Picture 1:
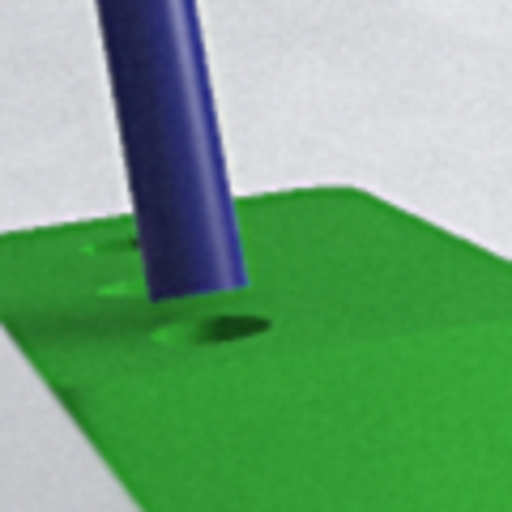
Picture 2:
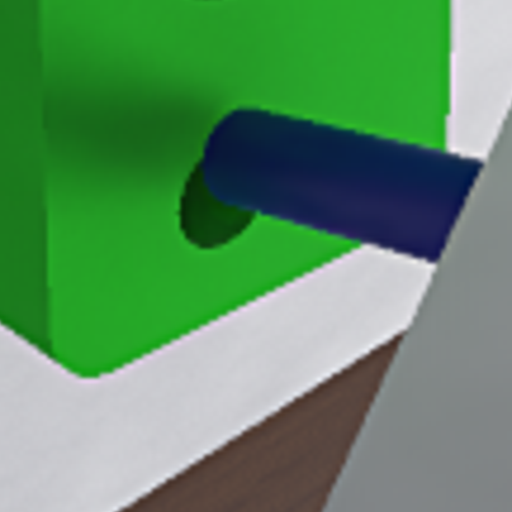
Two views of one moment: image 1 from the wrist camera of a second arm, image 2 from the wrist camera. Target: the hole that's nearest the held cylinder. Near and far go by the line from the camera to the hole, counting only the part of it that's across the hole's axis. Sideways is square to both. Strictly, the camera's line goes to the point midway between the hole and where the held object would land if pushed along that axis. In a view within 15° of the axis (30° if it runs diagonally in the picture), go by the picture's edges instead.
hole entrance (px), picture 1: (211, 330)
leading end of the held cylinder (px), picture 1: (198, 294)
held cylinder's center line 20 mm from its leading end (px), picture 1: (155, 57)
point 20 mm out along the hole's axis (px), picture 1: (181, 87)
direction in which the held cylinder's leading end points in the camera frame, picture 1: [0.17, 0.98, -0.07]
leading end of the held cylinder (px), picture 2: (242, 155)
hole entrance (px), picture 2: (224, 193)
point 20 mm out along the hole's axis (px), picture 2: (384, 281)
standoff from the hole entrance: 2.2 mm
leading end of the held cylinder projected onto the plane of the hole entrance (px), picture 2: (226, 147)
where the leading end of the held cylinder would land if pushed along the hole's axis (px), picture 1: (201, 320)

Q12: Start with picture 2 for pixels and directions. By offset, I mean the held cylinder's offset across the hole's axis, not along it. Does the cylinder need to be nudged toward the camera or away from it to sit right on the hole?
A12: Away from it

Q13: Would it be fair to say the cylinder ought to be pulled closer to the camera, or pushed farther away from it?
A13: pushed

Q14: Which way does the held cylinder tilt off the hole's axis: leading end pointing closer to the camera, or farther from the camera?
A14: farther

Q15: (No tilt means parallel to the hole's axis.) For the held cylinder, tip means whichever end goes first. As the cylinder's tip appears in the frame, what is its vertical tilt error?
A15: Tip tilted down

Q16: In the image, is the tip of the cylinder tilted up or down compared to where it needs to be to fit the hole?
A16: down

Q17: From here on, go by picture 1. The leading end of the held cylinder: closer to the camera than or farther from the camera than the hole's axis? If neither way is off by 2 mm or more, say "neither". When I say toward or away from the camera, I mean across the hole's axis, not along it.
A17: farther

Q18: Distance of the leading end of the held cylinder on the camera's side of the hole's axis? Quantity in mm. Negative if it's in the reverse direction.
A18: -4.3
